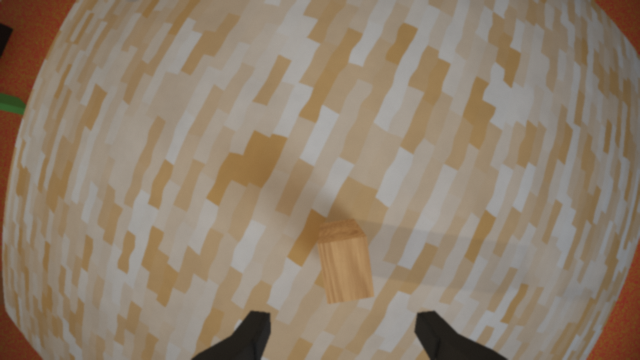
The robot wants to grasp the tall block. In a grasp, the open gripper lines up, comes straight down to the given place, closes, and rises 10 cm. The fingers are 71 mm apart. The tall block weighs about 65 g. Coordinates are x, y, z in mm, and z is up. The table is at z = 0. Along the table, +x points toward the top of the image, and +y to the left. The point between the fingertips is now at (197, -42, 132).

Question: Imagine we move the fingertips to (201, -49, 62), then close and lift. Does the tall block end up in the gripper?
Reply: Yes

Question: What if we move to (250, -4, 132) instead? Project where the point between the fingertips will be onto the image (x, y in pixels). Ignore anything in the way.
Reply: (259, 216)

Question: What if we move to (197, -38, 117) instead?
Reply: (334, 312)

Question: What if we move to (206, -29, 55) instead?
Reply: (320, 263)

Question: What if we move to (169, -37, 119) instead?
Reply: (331, 356)
